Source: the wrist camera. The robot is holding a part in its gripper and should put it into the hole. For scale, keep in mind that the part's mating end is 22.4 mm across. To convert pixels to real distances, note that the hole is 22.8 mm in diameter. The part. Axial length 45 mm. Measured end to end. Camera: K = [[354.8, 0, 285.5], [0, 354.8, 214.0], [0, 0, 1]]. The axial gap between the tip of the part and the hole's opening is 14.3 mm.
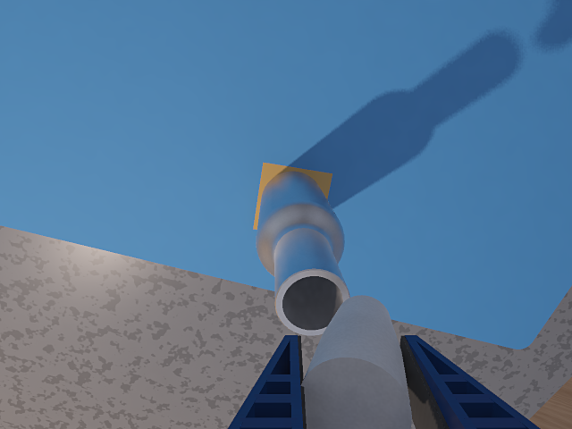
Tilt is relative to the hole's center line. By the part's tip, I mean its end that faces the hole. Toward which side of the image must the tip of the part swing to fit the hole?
Left
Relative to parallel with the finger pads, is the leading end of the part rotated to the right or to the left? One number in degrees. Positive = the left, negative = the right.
-15
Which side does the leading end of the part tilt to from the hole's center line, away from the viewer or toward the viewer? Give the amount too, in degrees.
13° away
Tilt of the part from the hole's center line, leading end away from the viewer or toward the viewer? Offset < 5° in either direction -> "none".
Away
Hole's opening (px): (312, 303)
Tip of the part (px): (363, 320)
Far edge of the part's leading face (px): (369, 345)
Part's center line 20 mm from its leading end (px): (359, 350)
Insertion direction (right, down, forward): [-0.03, -0.29, 0.96]
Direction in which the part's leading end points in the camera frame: [0.26, -0.14, 0.96]
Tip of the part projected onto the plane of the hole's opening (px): (353, 298)
